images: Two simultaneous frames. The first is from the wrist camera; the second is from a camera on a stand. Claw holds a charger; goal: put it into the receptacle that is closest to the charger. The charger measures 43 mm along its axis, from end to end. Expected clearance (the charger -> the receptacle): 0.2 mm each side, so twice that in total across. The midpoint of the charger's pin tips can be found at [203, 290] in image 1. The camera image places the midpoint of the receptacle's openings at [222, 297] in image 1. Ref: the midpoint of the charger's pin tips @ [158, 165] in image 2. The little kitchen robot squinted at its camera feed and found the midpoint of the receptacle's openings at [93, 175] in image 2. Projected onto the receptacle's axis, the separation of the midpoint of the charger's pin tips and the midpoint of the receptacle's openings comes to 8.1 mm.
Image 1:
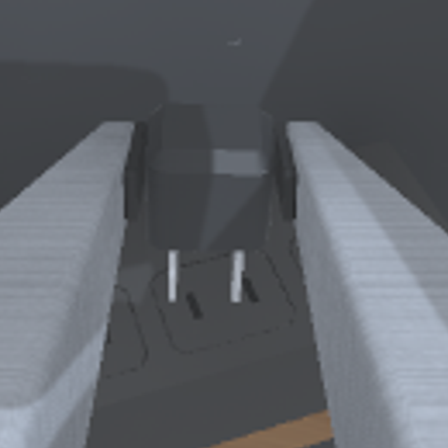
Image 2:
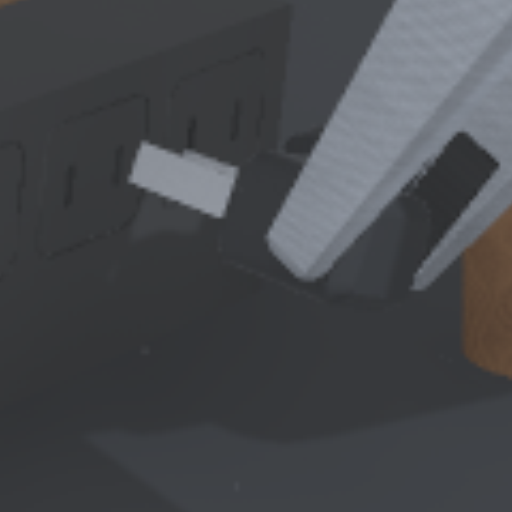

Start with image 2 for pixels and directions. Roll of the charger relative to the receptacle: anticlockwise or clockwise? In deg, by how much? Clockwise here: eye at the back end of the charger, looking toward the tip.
18.9° clockwise

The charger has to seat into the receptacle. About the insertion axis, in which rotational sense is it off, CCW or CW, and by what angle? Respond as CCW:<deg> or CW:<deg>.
CW:18.9

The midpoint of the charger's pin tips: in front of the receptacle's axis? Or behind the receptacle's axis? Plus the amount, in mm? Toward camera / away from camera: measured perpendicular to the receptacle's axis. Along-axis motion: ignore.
3.6 mm behind

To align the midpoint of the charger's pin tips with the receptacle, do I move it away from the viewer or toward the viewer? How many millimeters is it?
3.6 mm toward

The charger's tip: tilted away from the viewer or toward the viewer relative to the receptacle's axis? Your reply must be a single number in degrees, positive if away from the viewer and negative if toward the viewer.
+0.9

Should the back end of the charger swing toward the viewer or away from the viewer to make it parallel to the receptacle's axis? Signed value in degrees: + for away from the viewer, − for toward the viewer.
+0.9

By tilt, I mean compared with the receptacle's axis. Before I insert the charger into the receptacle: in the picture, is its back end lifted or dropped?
Dropped

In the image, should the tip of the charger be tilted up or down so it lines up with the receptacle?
down
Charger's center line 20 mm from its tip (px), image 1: [207, 220]
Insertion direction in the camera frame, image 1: [-0.02, 0.72, 0.70]
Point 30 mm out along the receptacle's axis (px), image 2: [258, 230]
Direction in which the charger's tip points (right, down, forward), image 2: [-0.72, -0.31, 0.62]
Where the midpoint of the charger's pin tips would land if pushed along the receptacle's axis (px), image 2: [115, 151]
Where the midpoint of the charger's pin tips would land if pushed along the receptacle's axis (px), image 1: [203, 314]

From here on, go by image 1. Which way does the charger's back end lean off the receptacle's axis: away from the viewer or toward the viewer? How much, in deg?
3.0° away

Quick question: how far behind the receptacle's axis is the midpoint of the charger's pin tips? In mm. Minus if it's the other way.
-4.4

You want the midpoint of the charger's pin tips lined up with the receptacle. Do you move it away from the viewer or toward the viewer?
Away
